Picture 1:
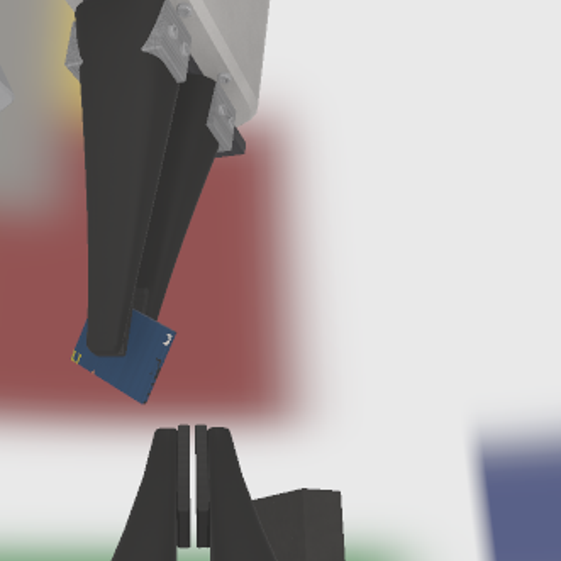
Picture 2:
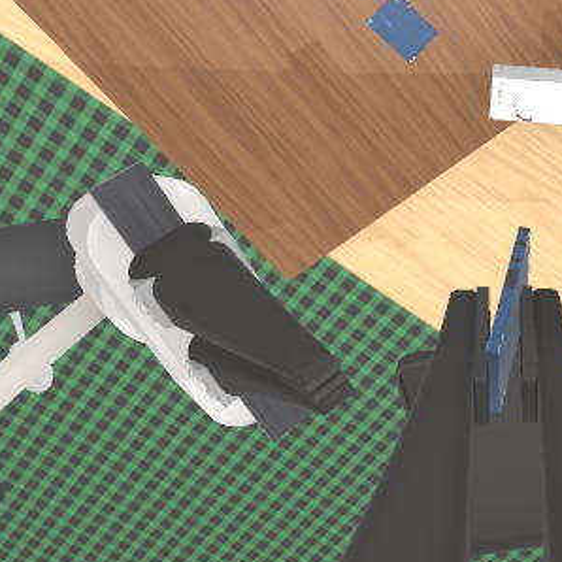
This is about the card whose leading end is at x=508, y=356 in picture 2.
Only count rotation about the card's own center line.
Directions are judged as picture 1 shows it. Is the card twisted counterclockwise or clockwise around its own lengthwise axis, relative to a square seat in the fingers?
counterclockwise
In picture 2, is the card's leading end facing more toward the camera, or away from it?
away
